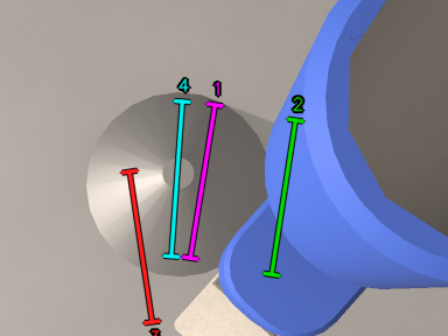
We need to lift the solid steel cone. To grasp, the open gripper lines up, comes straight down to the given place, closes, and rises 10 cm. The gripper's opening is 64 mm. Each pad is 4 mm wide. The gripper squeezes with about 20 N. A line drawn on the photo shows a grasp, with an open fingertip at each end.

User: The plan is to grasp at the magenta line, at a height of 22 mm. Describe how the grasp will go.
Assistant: It slips out of the fingers as they lift.
